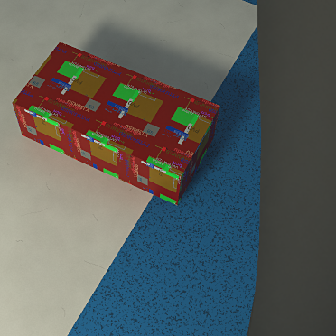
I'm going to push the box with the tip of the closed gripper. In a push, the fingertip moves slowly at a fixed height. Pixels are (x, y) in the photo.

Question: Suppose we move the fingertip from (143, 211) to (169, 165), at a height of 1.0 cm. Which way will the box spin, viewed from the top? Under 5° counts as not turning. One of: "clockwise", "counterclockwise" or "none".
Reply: counterclockwise
